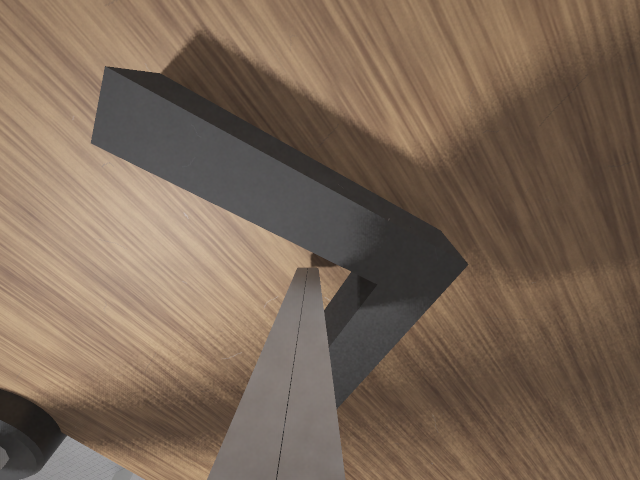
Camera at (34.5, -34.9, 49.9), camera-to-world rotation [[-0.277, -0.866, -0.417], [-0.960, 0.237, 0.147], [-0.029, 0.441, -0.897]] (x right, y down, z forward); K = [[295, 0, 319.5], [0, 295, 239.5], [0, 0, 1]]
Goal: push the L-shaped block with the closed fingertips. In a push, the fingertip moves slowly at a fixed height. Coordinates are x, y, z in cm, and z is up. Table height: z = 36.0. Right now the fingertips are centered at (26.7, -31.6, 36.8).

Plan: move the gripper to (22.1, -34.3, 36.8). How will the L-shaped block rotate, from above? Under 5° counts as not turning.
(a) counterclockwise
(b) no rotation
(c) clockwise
b
